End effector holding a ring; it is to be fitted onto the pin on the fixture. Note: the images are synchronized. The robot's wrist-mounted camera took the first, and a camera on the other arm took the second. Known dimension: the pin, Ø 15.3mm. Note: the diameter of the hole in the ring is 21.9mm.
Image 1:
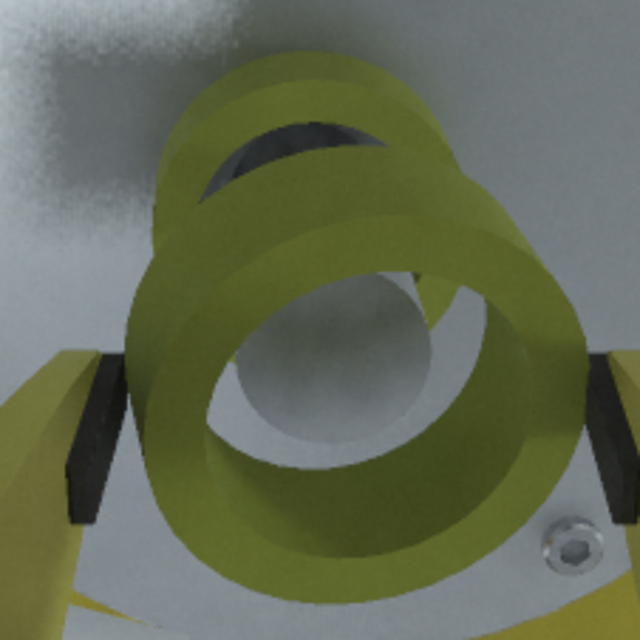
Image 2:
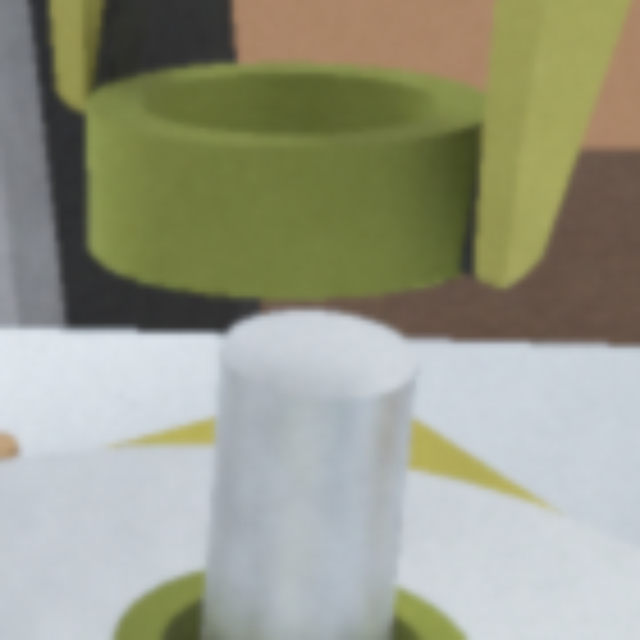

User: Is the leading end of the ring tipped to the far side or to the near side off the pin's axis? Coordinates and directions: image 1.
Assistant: near side
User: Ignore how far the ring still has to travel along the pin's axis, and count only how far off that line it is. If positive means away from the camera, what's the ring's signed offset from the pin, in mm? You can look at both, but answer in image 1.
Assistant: -7 mm
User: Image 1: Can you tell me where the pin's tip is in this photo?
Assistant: (333, 356)
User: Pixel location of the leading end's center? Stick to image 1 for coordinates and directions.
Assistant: (335, 338)
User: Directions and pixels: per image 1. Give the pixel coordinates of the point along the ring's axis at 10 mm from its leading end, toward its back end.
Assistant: (370, 415)
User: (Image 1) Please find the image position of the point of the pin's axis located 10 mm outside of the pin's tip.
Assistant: (343, 414)
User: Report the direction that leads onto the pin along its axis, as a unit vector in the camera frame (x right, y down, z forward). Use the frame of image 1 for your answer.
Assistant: [-0.08, -0.38, 0.92]
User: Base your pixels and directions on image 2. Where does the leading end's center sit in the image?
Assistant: (291, 248)
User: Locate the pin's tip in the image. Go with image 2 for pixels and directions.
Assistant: (319, 354)
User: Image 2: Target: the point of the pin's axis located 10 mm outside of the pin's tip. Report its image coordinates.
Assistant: (329, 234)
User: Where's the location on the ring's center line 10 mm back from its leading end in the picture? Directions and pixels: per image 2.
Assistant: (291, 112)
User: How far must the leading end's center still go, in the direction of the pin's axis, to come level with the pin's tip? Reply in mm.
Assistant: 11 mm
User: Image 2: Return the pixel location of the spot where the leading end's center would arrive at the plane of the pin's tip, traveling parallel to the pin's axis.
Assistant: (280, 386)
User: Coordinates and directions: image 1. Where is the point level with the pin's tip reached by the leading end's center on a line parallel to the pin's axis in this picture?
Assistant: (325, 278)
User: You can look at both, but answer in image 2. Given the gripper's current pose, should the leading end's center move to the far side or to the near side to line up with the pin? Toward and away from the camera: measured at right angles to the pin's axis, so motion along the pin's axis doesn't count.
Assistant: far side
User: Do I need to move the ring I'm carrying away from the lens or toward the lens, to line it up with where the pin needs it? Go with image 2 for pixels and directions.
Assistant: I need to move it away from the lens.
